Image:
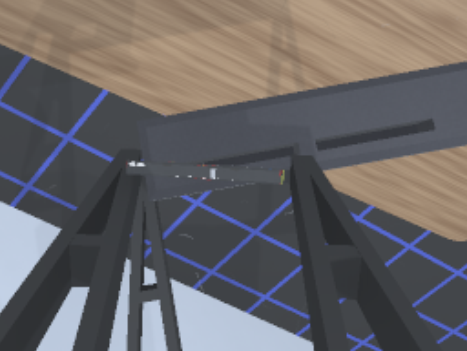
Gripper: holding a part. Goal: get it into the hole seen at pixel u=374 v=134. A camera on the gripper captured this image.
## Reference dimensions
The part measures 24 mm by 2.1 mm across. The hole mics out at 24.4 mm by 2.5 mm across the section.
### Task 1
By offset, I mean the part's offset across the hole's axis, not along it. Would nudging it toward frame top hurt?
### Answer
No
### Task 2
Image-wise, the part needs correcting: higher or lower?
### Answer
Higher
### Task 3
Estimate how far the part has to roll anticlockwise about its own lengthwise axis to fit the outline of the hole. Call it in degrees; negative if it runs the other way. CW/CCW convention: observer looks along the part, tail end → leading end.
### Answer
+14
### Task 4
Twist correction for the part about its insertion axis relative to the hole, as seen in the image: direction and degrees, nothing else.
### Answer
counterclockwise 14°
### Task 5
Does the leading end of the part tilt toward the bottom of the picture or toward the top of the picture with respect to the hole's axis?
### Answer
up
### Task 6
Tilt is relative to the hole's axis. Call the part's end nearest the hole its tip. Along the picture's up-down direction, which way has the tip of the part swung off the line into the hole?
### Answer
Upward
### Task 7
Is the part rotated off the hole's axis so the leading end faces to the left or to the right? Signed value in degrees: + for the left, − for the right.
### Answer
-9
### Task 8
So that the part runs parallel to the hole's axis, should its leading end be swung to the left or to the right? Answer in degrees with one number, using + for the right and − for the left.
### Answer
-9
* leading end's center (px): (233, 171)
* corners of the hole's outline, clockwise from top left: (314, 139), (432, 118), (435, 130), (317, 151)
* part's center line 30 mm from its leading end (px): (203, 172)
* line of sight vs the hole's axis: 12°
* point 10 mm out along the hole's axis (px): (385, 130)
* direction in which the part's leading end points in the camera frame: [0.23, 0.20, 0.95]
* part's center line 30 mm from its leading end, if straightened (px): (234, 165)
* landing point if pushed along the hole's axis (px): (233, 172)
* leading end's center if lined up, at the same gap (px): (382, 131)
